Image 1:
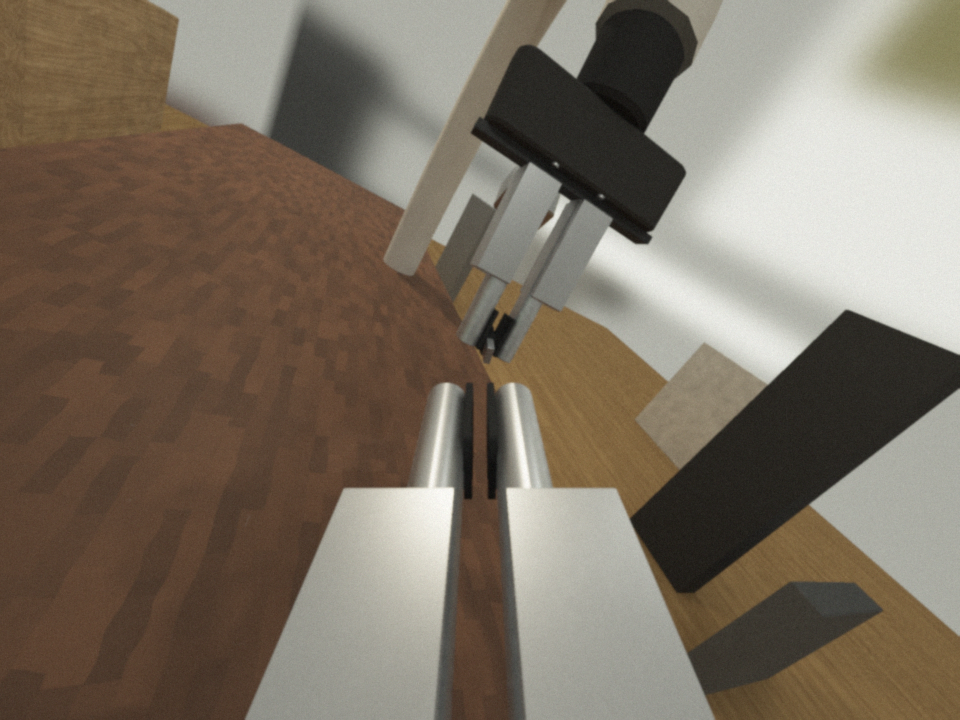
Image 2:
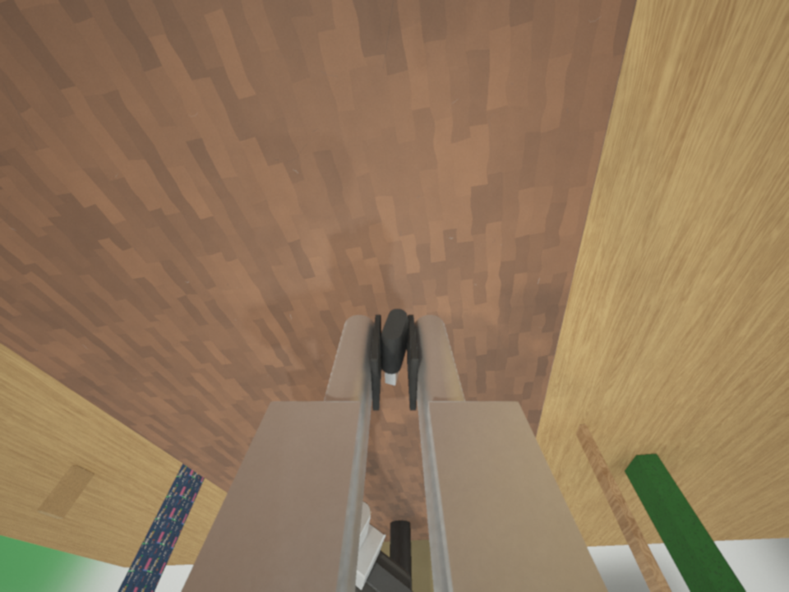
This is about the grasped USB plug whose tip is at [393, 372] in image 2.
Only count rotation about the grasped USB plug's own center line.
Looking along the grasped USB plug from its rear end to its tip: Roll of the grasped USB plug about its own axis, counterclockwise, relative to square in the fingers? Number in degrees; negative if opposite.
-16
